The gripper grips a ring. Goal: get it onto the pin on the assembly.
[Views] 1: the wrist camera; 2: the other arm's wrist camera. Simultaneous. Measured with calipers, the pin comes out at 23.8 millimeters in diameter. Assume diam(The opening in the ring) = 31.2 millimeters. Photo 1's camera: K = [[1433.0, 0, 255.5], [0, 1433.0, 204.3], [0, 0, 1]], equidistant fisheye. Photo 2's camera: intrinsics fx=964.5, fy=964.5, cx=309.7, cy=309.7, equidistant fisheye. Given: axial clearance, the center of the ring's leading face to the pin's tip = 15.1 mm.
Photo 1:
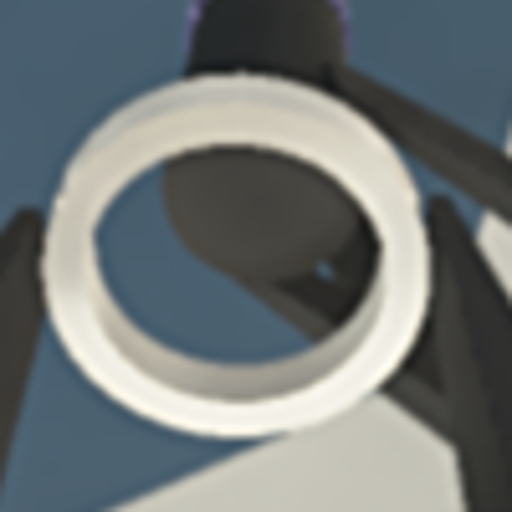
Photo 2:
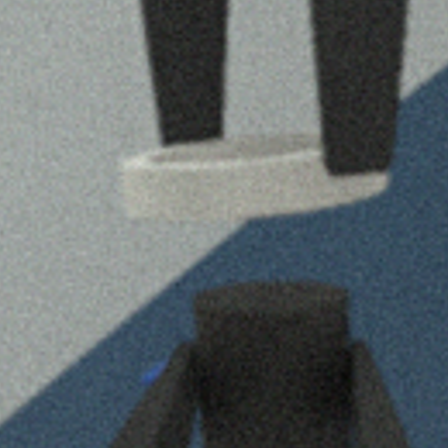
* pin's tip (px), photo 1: (263, 189)
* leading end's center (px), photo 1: (237, 245)
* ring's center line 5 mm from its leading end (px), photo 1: (236, 269)
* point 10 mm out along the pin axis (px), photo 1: (262, 224)
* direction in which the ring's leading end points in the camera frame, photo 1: [0.01, -0.47, 0.88]
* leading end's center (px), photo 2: (256, 195)
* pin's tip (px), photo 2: (271, 295)
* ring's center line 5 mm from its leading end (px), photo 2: (253, 162)
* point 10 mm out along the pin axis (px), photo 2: (269, 229)
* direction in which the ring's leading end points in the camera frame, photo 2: [0.09, 0.96, 0.27]
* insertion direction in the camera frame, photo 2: [0.02, 0.97, 0.22]
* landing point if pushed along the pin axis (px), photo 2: (260, 293)
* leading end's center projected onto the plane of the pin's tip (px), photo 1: (241, 192)
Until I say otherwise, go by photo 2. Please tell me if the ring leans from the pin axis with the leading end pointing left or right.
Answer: right
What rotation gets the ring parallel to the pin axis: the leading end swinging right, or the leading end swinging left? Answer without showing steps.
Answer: left
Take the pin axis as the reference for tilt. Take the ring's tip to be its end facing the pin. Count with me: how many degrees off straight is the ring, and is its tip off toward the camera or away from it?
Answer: 3 degrees, away from the camera.
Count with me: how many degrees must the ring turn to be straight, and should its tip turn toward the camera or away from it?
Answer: 3 degrees, toward the camera.
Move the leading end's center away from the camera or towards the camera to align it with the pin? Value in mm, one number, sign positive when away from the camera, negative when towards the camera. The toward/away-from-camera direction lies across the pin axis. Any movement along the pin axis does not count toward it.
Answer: -1.9
